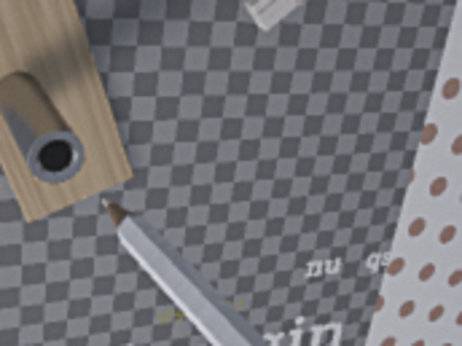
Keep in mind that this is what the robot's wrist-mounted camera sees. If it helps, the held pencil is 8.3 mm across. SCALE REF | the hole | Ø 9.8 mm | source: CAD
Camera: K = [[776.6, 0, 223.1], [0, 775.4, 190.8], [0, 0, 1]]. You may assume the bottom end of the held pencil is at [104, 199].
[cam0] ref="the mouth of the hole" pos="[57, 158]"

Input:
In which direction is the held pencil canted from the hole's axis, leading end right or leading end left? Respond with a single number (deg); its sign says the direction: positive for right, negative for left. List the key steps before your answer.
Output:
Leading end at [104, 199]
50 mm back along its center line: [203, 305]
If it were straight, that would be at [177, 309]
The difference has a component of 28.0 px right
At about 4.63 px/mm, that's 28.0 / 4.63 = 6.0 mm
Its tail end leans asin(6.0 / 50) = 7° that way, so its leading end points left
=> -7
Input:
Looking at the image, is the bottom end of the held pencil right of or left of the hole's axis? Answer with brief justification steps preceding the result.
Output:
Leading end at [104, 199], hole at [57, 158]
Gap along the axis ≈ 27.4 mm
Pushed straight in, it lands at [75, 155]
Its miss has a component of 18.0 px right
Scale that way ≈ 3.54 px/mm
Offset = 18.0 / 3.54 = 5.1 mm
=> right
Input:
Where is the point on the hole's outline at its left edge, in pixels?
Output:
[40, 161]
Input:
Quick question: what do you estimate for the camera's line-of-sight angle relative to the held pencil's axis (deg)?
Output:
37°
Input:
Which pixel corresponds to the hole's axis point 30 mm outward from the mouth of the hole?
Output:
[87, 207]
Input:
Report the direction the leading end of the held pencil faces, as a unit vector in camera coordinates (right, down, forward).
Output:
[-0.53, -0.44, 0.73]
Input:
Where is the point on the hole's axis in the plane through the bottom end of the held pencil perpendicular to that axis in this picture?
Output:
[84, 202]
